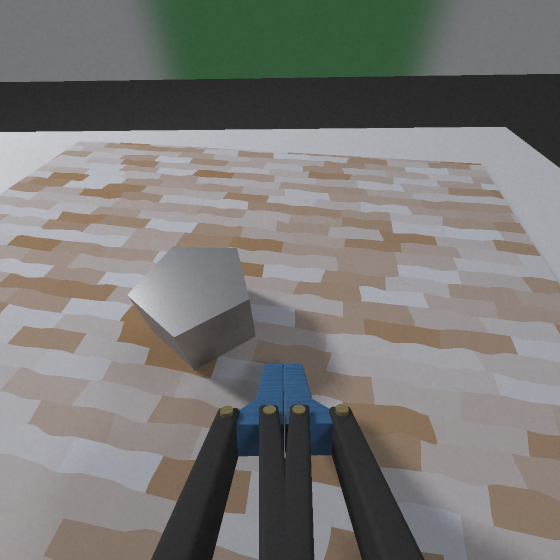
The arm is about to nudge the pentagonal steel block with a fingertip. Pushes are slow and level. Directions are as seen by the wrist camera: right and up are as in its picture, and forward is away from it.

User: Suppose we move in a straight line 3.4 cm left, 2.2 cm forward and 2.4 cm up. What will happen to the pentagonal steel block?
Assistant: It slides along with almost no turn.

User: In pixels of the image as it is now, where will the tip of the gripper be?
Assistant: [222, 320]
